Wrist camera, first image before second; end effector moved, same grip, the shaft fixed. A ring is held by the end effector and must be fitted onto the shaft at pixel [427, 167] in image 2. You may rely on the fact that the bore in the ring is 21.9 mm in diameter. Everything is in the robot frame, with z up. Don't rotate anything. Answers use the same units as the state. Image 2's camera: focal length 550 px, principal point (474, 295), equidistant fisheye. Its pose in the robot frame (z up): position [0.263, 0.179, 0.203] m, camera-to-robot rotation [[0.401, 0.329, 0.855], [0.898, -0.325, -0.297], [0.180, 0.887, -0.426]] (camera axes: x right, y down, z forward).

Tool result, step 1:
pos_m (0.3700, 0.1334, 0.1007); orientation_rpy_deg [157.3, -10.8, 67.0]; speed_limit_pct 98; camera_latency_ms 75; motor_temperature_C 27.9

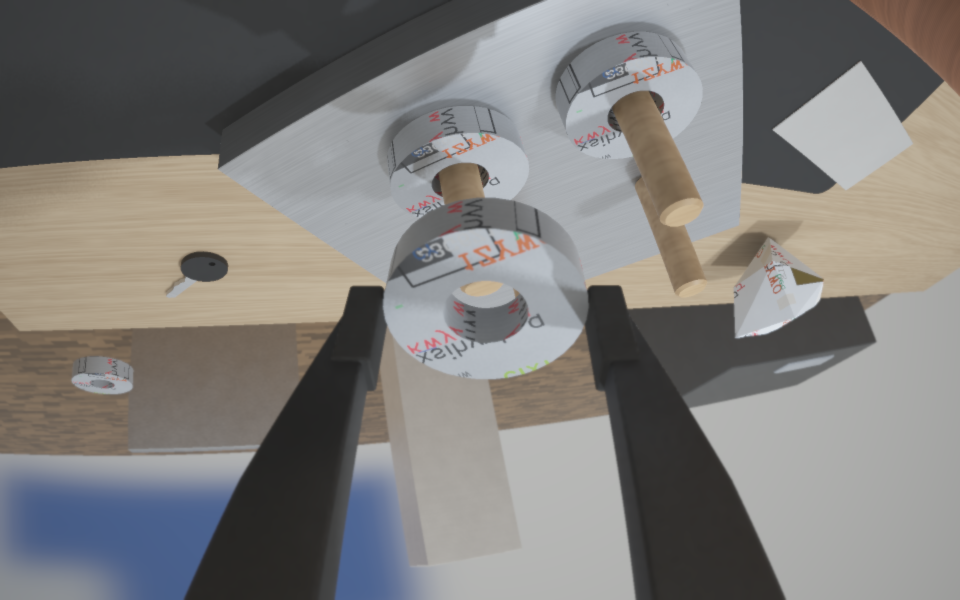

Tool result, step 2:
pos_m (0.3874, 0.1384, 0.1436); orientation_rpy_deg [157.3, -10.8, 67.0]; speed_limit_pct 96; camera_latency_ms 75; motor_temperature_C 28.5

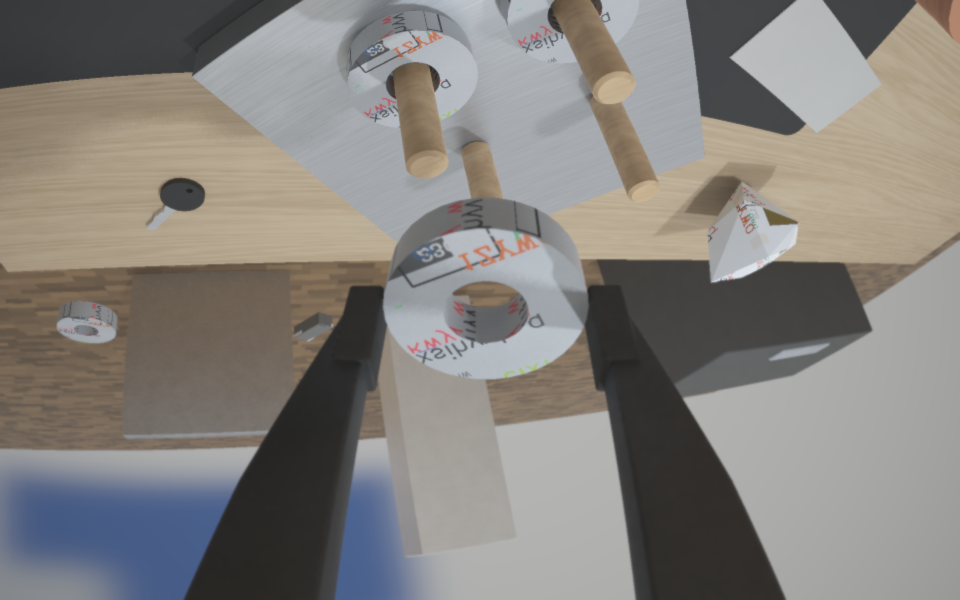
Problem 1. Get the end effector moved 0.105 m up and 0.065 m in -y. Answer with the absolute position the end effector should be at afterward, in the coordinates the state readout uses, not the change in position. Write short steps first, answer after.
Now at (0.3874, 0.1384, 0.1436)
Move by (0.0000, -0.0650, 0.1050)
x: 0.3874 + 0.0000 = 0.3874
y: 0.1384 - 0.0650 = 0.0734
z: 0.1436 + 0.1050 = 0.2486
So: (0.3874, 0.0734, 0.2486)

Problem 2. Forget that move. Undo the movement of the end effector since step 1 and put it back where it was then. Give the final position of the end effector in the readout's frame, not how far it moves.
(0.3700, 0.1334, 0.1007)

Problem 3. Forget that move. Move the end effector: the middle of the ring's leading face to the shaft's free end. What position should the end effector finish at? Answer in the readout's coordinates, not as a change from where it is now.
(0.3983, 0.1229, 0.0888)
